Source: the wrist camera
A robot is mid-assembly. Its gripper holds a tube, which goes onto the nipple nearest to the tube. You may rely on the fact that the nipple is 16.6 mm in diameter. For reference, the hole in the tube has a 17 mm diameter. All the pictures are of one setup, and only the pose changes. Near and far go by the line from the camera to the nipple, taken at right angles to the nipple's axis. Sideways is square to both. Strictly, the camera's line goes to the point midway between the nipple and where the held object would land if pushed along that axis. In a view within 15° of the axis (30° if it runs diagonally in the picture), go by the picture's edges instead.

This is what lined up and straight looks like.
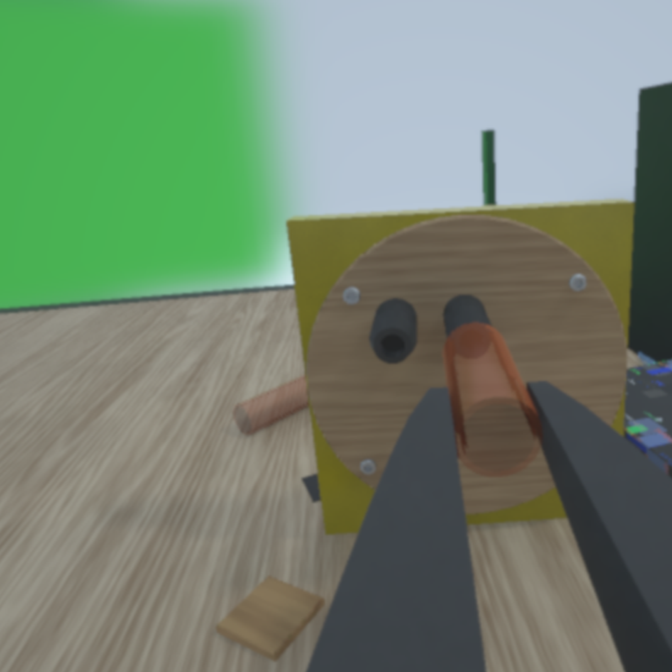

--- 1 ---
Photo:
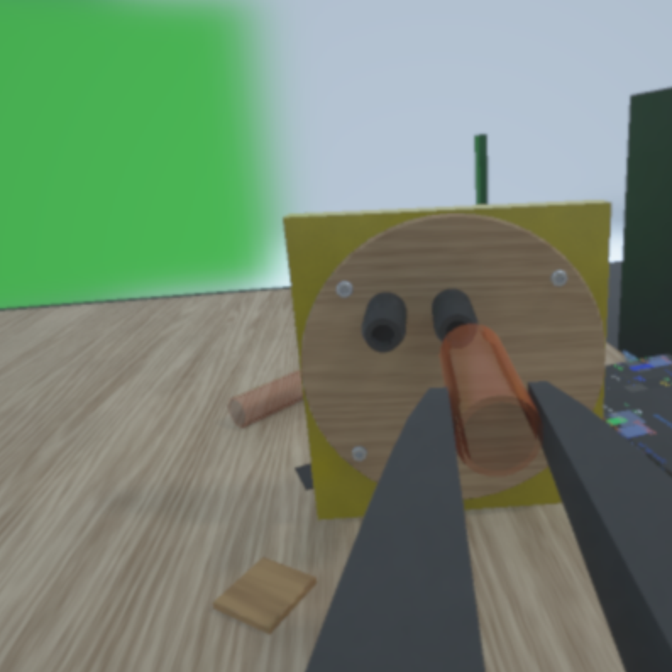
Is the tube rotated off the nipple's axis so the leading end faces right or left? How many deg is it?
1° left

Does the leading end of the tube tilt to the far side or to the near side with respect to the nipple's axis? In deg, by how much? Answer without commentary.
0°
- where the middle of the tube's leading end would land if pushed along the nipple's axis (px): (464, 331)
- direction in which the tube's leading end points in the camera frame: [-0.07, -0.26, 0.96]
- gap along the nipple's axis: 22.7 mm

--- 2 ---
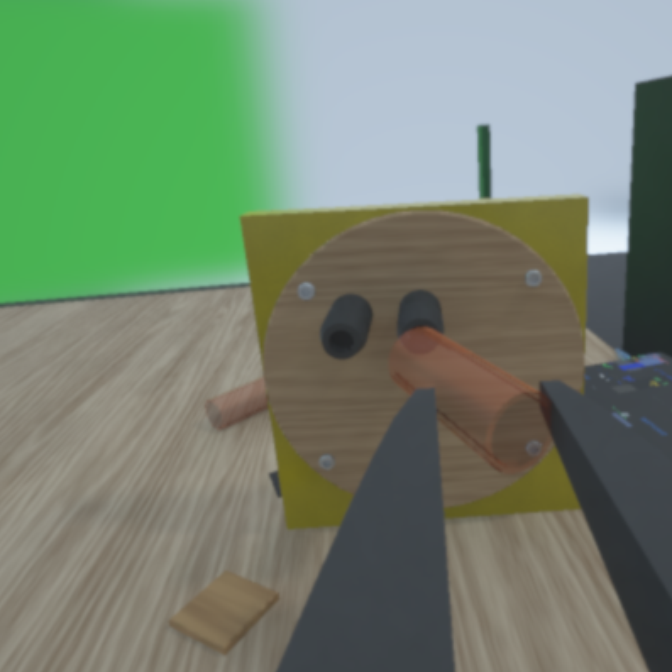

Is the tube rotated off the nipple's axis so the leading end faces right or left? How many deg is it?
27° left

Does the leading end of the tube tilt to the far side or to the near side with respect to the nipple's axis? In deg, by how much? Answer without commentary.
1° to the far side
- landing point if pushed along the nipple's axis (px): (417, 341)
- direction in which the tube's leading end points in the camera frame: [-0.49, -0.23, 0.84]
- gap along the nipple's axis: 15.4 mm

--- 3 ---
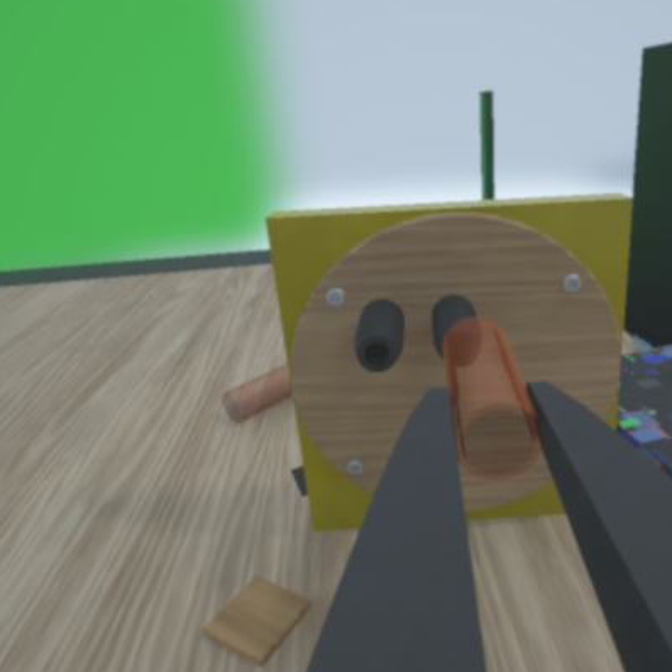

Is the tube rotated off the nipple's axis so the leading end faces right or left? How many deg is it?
0°

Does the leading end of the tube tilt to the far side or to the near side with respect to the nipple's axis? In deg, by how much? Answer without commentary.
0°
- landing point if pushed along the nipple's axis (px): (473, 342)
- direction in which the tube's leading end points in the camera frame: [-0.04, -0.33, 0.94]
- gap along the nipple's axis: 3.1 mm

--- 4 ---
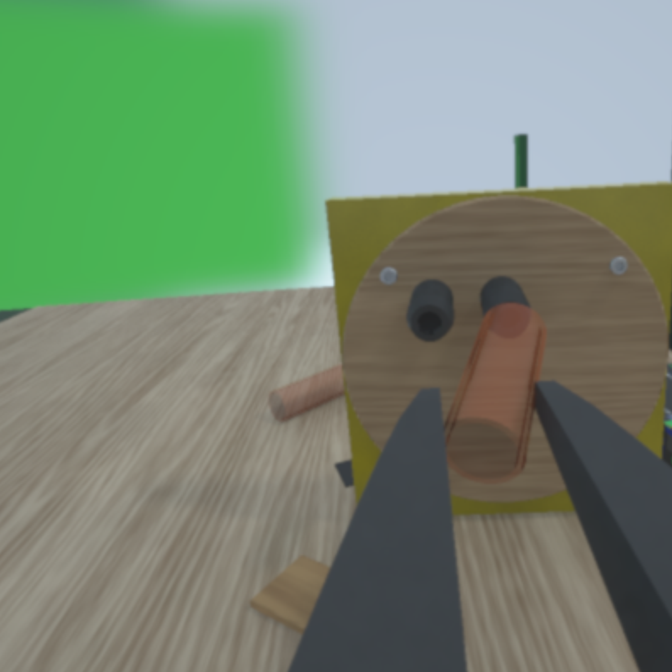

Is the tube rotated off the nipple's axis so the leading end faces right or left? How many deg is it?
18° right

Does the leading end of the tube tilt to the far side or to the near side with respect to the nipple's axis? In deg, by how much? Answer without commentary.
9° to the near side
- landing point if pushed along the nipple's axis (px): (509, 320)
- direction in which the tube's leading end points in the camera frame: [0.25, -0.48, 0.84]
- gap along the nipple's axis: 11.9 mm

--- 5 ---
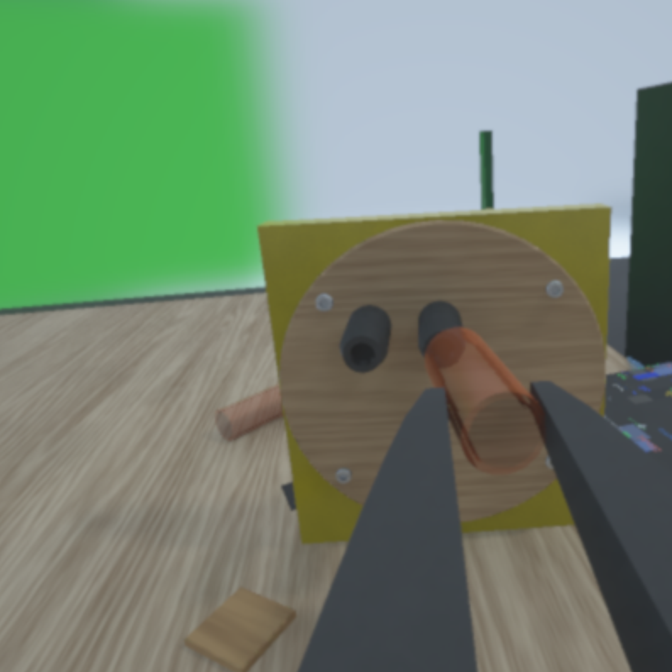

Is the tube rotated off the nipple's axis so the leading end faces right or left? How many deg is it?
8° left

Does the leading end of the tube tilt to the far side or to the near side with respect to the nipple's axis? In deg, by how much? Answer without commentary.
1° to the far side
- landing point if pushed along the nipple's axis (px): (454, 349)
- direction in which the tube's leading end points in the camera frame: [-0.18, -0.22, 0.96]
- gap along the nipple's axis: 7.4 mm

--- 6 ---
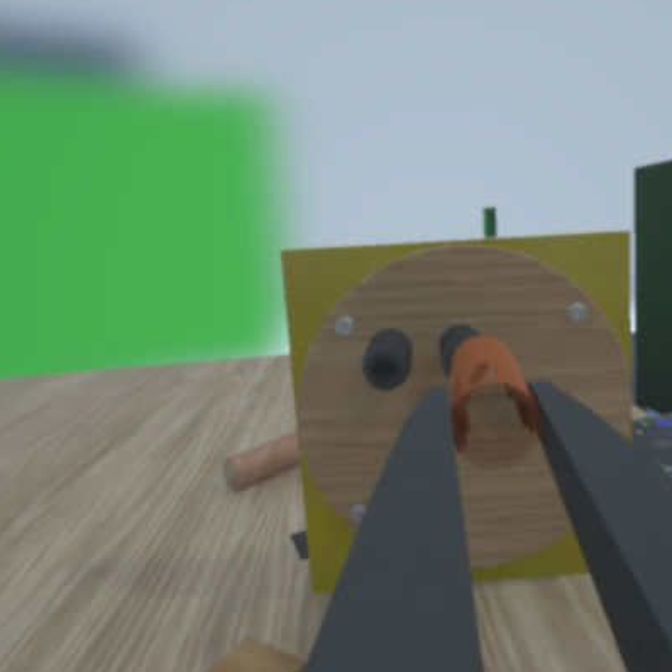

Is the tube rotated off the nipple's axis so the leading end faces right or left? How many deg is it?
3° right
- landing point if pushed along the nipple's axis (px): (481, 365)
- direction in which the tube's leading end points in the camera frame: [0.02, -0.13, 0.99]
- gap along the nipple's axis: 2.3 mm

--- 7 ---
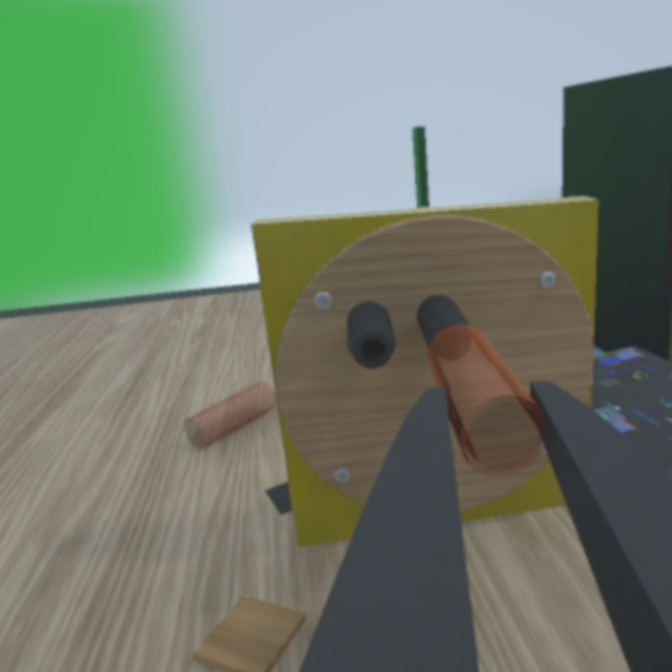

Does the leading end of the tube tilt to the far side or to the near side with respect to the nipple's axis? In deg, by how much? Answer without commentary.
1° to the far side
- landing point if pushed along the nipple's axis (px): (452, 342)
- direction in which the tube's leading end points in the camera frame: [-0.17, -0.26, 0.95]
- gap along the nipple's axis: 10.9 mm
